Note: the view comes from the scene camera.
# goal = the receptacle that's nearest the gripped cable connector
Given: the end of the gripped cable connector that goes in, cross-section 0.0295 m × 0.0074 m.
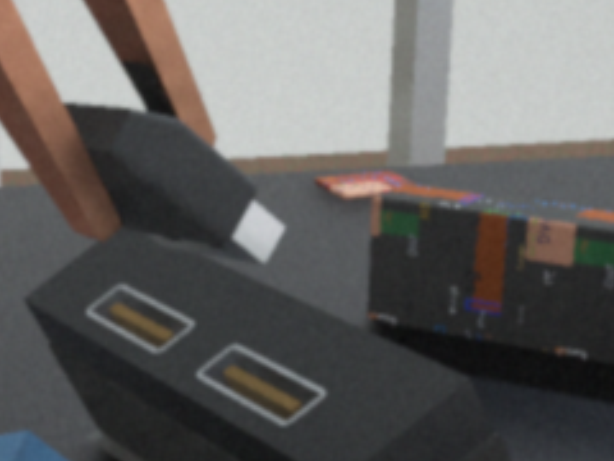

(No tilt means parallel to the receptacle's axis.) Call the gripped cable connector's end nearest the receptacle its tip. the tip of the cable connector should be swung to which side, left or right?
left

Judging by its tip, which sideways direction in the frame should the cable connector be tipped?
Left

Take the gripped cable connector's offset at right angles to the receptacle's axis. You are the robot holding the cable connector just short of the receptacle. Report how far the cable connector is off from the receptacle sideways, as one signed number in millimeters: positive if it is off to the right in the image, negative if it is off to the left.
+5.9 mm

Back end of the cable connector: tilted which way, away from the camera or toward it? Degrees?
Toward the camera, 9°

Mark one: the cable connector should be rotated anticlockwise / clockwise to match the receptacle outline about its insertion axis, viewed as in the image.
clockwise

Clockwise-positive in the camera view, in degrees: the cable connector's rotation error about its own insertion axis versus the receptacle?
-9°

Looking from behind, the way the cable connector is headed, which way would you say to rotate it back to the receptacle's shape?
Clockwise.

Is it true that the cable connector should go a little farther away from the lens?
No

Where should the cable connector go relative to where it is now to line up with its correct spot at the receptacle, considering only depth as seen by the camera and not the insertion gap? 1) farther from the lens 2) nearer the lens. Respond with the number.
2

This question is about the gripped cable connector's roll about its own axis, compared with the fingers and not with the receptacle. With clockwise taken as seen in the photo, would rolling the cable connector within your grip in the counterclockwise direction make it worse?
Yes

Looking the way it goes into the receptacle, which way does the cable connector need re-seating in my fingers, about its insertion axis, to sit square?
Clockwise

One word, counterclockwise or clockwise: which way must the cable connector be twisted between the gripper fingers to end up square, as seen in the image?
clockwise
